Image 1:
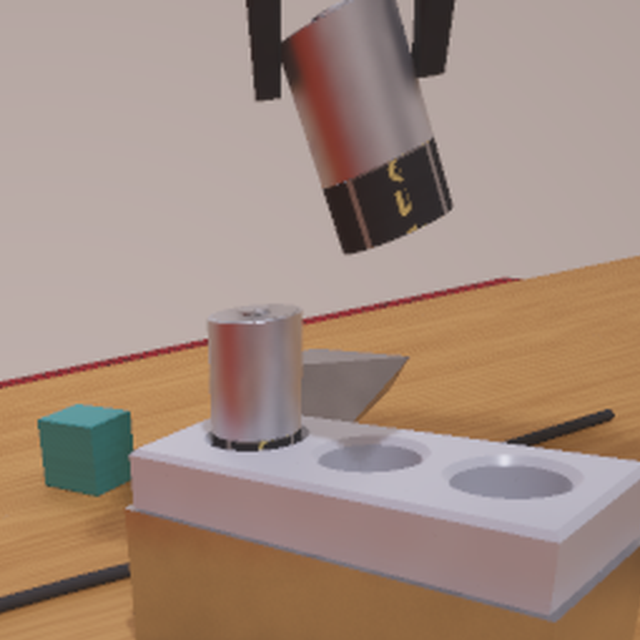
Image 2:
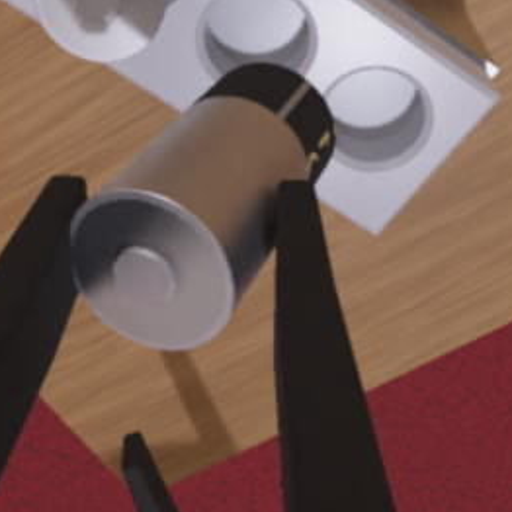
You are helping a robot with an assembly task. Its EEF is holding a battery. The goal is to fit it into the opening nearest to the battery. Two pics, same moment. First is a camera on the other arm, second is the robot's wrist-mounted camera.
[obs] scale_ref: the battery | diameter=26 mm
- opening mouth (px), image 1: (369, 453)
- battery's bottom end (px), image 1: (397, 231)
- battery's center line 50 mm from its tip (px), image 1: (331, 15)
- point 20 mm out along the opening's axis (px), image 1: (372, 379)
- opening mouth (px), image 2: (256, 41)
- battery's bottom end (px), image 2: (270, 126)
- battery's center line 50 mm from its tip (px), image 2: (146, 273)
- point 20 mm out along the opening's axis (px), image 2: (253, 72)
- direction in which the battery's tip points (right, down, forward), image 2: [0.32, -0.36, 0.88]
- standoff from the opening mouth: 54.8 mm
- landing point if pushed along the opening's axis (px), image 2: (275, 27)
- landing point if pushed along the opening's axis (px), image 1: (386, 447)
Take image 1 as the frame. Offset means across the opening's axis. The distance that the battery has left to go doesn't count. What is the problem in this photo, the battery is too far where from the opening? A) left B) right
B
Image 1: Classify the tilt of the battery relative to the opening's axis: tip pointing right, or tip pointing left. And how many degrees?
right, 18.7°
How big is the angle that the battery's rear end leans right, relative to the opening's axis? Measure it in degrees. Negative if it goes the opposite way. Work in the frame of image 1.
-18.7
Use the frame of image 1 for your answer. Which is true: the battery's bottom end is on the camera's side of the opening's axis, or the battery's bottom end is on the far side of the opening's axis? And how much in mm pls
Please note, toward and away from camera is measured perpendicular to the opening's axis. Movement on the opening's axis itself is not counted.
far side, 4.2 mm
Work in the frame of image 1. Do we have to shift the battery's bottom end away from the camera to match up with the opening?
no
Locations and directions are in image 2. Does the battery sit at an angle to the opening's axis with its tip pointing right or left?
right
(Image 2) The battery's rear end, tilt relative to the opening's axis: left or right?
left
